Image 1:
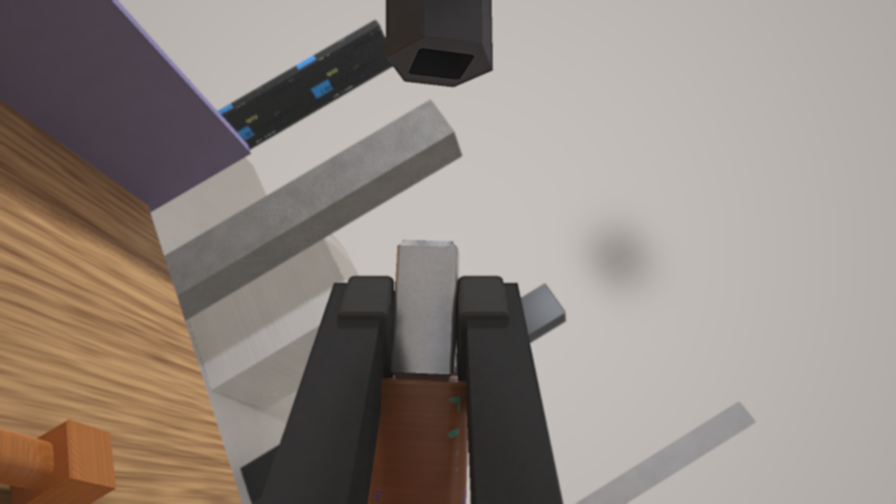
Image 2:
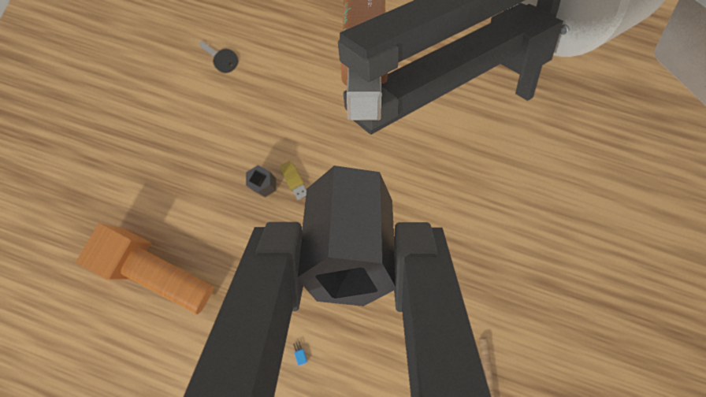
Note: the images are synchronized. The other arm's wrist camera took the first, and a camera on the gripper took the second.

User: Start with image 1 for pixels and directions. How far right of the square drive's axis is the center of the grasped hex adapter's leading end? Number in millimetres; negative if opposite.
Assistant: 1
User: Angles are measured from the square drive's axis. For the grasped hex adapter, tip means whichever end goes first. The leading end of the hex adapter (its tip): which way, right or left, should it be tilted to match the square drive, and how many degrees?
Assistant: Left, 3°
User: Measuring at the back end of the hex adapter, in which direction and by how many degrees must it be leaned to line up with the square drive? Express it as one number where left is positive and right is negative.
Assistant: -3°
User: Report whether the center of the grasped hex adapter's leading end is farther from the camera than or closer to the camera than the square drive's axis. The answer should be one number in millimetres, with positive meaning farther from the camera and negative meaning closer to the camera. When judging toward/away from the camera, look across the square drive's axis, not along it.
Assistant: 4
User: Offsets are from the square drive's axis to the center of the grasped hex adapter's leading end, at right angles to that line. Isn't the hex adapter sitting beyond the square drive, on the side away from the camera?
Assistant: Yes
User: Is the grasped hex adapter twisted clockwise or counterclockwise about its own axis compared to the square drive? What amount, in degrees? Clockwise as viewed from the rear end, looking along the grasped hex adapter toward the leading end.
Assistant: Counterclockwise, 18 degrees
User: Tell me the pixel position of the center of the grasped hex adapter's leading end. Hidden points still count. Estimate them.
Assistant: (440, 64)
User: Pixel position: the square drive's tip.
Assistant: (430, 244)
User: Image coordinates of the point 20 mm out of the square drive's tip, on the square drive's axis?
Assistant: (434, 155)
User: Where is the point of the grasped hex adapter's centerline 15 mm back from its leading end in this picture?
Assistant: (440, 5)
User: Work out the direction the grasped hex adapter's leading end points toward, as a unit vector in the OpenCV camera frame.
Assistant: [0.01, 0.99, -0.15]
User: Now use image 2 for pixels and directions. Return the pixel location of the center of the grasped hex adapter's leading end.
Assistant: (350, 193)
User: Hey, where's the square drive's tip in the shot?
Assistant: (364, 108)
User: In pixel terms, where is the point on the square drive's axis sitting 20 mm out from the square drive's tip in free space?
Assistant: (363, 143)
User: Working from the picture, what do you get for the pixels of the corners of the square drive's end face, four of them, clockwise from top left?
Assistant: (349, 96), (378, 96), (378, 120), (350, 120)
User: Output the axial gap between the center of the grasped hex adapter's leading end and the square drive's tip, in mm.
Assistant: 43 mm
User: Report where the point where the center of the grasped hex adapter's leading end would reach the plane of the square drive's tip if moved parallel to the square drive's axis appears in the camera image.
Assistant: (353, 108)
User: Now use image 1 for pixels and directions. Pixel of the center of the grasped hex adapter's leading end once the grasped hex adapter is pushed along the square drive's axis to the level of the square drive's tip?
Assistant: (432, 247)
